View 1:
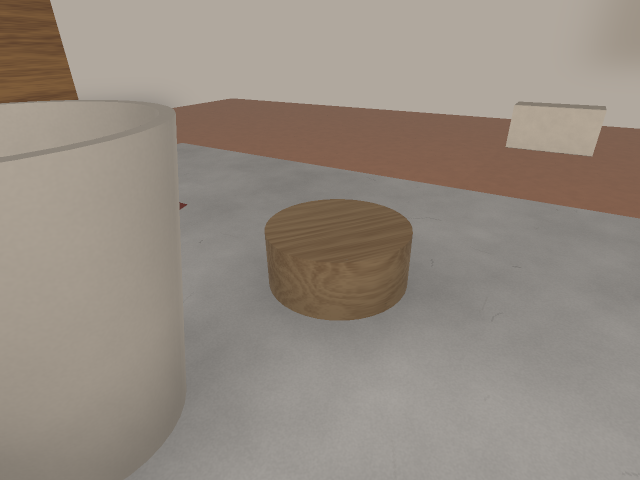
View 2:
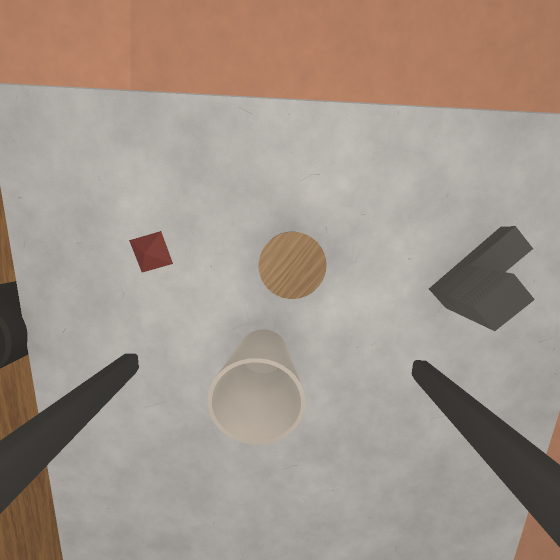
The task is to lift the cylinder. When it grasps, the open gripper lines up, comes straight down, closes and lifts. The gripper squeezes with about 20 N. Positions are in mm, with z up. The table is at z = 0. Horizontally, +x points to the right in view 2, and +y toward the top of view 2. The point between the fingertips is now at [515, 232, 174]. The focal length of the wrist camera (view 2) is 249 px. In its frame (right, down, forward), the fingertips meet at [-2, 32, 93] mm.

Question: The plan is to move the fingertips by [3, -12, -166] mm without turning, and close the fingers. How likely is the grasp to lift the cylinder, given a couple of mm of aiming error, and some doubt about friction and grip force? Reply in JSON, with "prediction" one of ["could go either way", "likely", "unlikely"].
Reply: {"prediction": "unlikely"}

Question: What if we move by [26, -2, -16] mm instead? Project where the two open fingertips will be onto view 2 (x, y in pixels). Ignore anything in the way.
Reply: [219, 347] and [452, 352]

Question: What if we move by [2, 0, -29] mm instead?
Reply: [175, 330] and [385, 336]

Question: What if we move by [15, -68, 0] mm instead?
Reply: [192, 508] and [430, 512]

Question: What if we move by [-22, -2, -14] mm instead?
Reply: [105, 350] and [344, 355]

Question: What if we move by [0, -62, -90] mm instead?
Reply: [212, 374] and [343, 377]

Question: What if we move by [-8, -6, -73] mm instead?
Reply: [188, 313] and [342, 316]

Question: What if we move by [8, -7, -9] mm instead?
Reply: [170, 366] and [417, 371]
